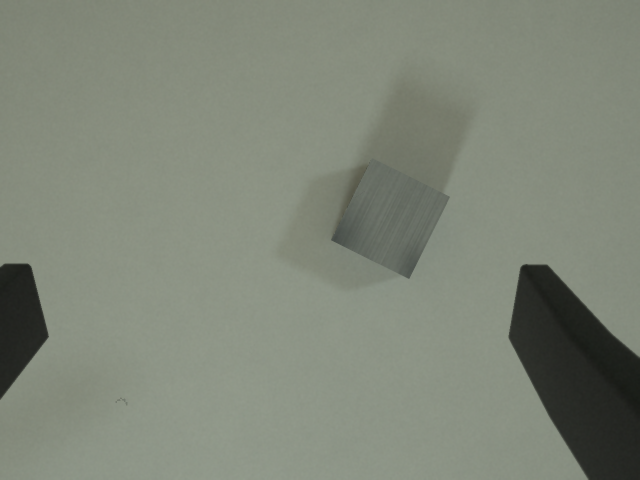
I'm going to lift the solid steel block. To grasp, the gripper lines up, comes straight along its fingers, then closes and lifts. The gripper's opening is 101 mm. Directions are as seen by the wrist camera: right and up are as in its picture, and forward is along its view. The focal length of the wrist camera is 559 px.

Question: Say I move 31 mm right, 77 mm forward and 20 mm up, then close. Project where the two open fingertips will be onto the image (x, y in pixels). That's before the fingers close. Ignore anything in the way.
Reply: (238, 221) and (525, 221)

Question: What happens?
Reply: It's held firmly, and lifts cleanly.

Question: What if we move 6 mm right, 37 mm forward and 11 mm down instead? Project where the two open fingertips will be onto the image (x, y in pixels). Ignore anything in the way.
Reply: (128, 327) and (490, 328)

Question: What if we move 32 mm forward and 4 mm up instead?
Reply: (100, 272) and (472, 273)

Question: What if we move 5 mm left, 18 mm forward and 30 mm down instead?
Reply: (55, 416) and (468, 418)

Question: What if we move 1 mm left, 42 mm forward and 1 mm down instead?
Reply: (110, 290) and (459, 291)
